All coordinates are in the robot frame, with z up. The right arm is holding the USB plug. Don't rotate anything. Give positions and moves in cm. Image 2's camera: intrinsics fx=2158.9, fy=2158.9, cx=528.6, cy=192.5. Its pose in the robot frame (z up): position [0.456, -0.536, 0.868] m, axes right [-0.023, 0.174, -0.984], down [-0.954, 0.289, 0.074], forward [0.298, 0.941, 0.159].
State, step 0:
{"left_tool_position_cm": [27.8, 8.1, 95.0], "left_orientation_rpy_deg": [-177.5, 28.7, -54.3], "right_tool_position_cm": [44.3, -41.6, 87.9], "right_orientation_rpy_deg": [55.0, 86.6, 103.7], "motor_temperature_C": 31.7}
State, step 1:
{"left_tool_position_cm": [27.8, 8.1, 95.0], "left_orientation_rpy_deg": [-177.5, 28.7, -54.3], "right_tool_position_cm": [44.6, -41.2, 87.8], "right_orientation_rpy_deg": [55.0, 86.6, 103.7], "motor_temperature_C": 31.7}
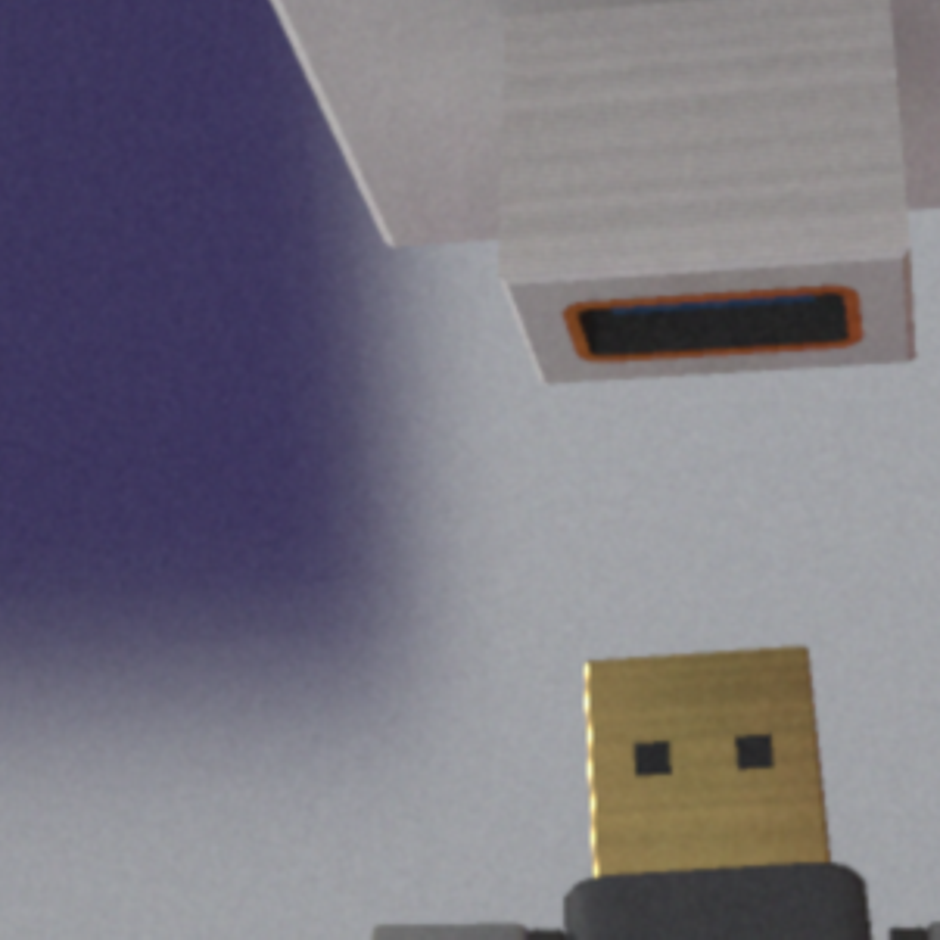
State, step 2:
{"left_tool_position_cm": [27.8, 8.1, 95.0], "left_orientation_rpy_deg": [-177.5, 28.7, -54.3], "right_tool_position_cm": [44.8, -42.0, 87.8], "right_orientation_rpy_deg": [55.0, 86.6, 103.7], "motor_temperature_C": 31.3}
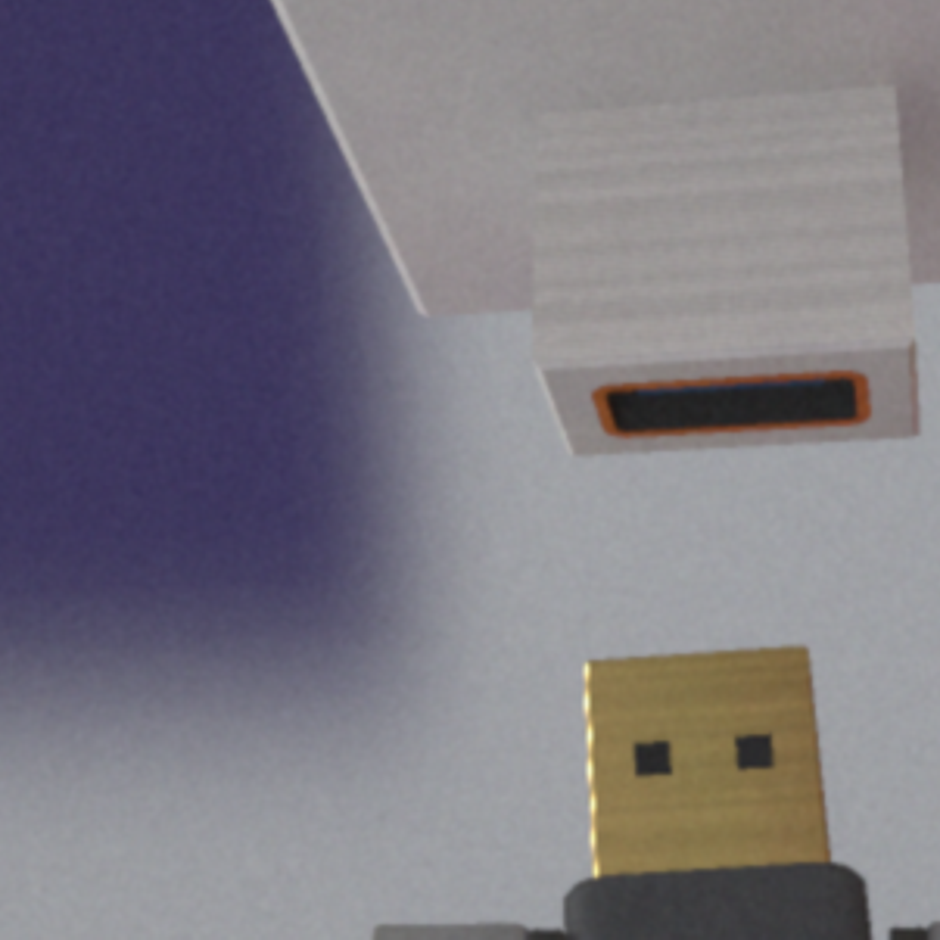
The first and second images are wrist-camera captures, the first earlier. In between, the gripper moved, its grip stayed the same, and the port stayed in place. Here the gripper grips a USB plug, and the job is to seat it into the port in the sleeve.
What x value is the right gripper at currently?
44.8 cm
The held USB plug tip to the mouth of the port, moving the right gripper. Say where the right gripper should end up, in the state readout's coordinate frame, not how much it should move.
[46.0, -43.0, 87.5]
